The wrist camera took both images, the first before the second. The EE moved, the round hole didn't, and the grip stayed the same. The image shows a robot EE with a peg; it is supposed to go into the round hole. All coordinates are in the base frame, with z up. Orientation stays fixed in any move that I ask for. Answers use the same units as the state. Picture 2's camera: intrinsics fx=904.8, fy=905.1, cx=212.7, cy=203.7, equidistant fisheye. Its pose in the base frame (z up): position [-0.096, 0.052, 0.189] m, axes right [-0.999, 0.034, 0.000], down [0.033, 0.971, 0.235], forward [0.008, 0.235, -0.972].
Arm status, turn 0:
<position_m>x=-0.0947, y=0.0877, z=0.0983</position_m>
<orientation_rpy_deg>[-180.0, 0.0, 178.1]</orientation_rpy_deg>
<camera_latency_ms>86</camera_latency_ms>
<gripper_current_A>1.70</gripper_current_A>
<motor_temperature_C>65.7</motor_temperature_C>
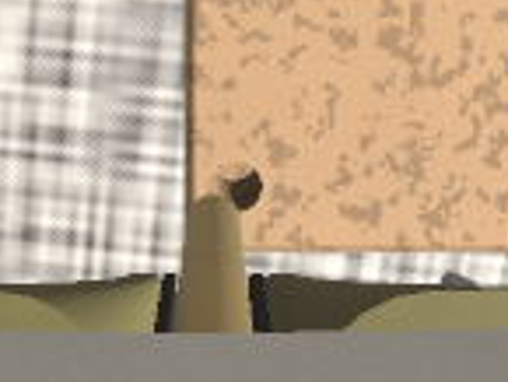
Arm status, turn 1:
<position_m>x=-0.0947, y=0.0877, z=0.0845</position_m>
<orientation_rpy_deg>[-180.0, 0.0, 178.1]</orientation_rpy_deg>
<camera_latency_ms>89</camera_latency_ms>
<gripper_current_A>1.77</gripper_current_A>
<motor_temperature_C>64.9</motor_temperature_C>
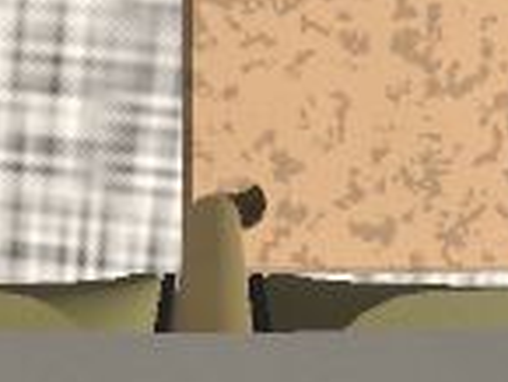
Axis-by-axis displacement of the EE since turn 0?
x=0.0000, y=0.0000, z=-0.0138
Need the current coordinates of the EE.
x=-0.0947, y=0.0877, z=0.0845
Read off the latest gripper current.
1.77 A
